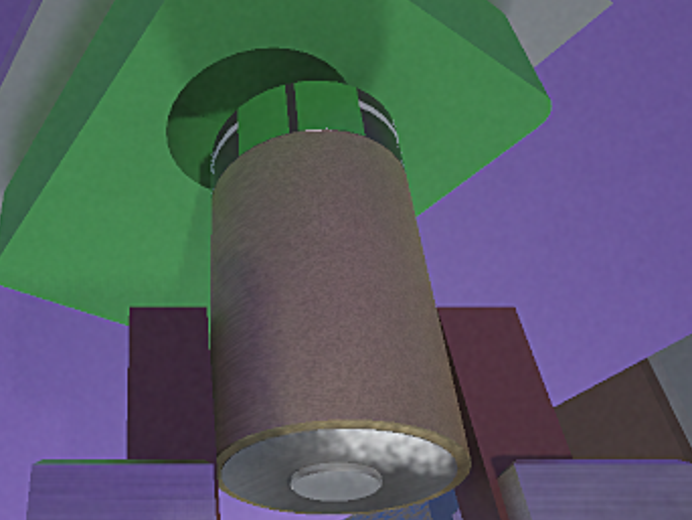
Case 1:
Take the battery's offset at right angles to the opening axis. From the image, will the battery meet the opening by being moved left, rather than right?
Yes
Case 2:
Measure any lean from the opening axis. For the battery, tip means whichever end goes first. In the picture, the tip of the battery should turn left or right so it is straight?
left
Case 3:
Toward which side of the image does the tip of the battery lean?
Right
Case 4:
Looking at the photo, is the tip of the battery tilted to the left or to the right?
To the right.
